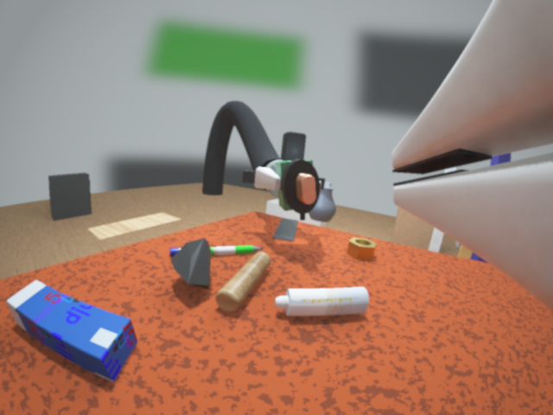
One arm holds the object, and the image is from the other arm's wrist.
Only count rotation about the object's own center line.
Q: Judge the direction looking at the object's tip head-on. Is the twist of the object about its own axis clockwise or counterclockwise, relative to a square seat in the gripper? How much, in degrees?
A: counterclockwise, 11°
